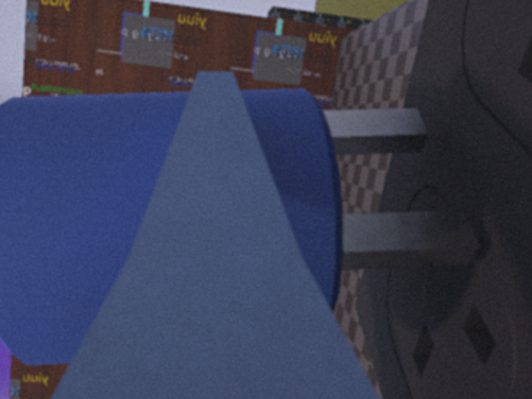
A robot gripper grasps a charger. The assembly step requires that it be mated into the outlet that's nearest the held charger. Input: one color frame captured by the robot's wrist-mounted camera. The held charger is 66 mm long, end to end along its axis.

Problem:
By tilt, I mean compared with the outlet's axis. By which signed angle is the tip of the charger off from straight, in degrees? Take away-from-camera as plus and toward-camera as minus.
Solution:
+2°
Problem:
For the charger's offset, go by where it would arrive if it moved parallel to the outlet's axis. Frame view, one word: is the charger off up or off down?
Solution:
up
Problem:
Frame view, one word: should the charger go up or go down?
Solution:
down
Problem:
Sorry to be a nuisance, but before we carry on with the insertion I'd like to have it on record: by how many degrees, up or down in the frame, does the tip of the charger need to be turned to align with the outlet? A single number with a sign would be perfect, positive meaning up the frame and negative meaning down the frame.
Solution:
-2°
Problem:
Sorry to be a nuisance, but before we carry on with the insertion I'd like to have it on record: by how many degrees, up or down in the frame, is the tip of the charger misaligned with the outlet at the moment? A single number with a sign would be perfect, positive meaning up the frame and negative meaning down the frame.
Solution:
+2°
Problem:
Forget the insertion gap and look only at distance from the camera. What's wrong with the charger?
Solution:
Too close to the camera.
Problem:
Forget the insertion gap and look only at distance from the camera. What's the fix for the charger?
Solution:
Move it away from the camera.
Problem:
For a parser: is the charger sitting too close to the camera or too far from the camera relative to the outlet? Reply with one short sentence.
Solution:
It is too close to the camera.
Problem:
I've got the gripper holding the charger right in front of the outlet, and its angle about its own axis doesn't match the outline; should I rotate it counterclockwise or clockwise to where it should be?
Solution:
Rotate it 14° counterclockwise.
